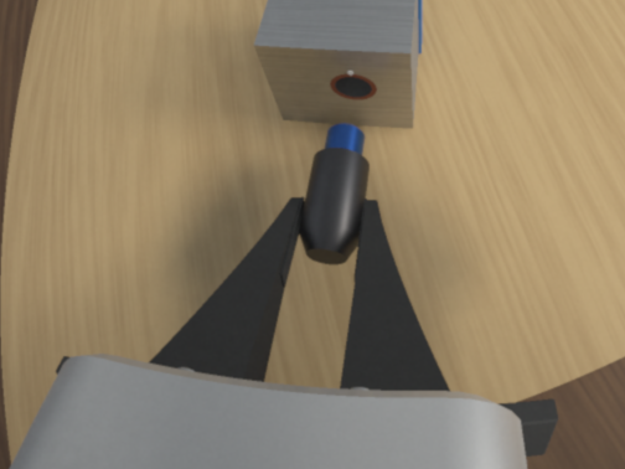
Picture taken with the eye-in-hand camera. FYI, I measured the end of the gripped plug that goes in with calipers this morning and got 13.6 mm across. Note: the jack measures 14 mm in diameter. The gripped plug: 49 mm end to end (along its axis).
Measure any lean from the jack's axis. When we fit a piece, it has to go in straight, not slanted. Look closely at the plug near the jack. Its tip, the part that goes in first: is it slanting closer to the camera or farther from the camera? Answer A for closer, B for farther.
B

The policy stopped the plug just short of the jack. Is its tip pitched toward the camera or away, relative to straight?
Its tip is pitched away from the camera.

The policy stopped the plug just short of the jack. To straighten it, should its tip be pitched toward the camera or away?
Its tip should be pitched toward the camera.
